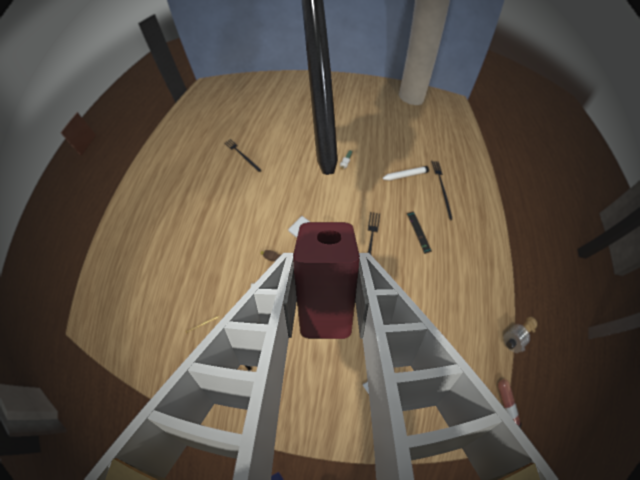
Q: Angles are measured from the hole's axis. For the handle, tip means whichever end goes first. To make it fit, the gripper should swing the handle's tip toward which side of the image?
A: Left
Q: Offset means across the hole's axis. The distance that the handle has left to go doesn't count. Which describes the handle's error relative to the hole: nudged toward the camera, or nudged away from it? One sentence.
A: It's nudged toward the camera.
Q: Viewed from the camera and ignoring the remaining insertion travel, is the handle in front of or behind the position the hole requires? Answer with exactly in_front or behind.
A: in_front
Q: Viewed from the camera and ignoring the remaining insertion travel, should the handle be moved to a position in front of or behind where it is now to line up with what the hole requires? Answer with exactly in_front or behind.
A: behind
